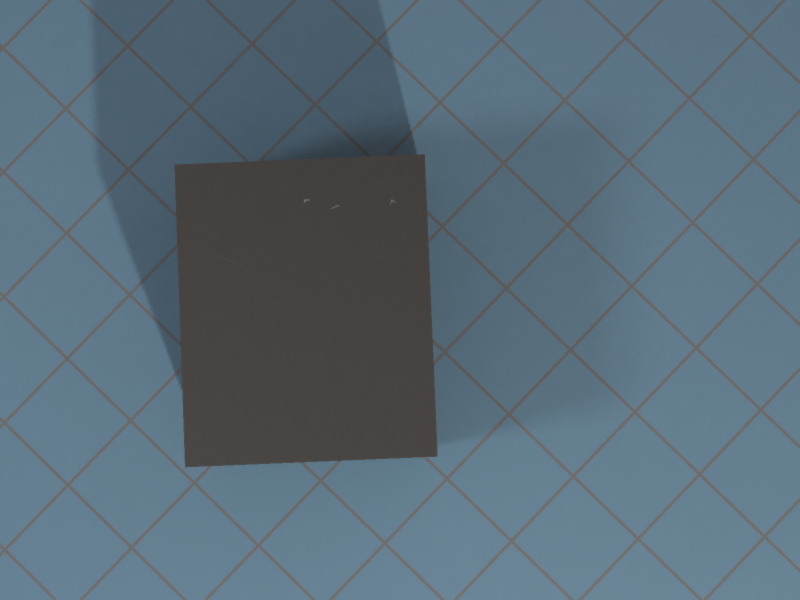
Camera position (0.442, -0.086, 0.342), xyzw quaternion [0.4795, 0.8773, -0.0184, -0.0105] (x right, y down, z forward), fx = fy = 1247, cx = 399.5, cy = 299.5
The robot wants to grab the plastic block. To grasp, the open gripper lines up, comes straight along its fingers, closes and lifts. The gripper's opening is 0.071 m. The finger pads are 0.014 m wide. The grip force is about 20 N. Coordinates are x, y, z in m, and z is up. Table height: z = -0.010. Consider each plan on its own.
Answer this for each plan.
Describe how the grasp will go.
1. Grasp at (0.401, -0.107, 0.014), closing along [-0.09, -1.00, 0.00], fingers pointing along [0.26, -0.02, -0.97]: A finger catches its edge, and pushes it aside.
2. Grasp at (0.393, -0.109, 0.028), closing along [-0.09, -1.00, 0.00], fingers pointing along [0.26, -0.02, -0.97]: The fingers miss it, and close on air.
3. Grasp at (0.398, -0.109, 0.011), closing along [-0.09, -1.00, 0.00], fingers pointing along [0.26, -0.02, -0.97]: It slips out as the fingers close.
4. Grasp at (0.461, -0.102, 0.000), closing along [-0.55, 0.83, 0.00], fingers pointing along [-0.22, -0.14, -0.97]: It's held firmly, and lifts cleanly.
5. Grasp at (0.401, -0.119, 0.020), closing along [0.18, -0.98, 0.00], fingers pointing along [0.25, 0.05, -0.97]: It slips out as the fingers close.
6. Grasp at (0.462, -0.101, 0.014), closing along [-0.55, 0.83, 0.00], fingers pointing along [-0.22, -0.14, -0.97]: It's held firmly, and lifts cleanly.
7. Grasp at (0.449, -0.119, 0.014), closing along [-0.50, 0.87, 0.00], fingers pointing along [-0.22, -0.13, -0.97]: A finger hits the plastic block on the way in.
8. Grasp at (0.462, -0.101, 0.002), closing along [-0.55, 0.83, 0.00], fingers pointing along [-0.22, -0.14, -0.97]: It's held firmly, and lifts cleanly.
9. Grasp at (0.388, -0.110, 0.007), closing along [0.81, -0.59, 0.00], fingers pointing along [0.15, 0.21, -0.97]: A finger hits the plastic block on the way in.
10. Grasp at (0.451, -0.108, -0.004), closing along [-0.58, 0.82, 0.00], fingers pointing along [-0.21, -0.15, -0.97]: It's held firmly, and lifts cleanly.
